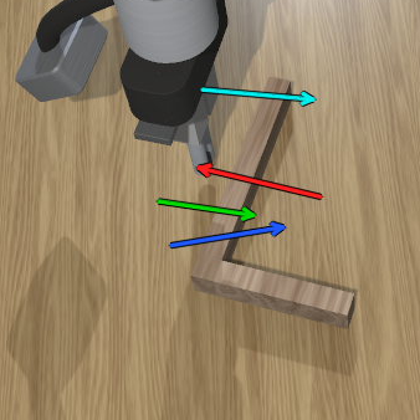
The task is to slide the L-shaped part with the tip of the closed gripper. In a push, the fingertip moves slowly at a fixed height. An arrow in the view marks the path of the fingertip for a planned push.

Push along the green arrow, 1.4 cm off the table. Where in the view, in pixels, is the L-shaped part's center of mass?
(258, 220)

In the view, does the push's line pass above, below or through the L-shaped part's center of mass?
Through it

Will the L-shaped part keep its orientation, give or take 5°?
Yes.
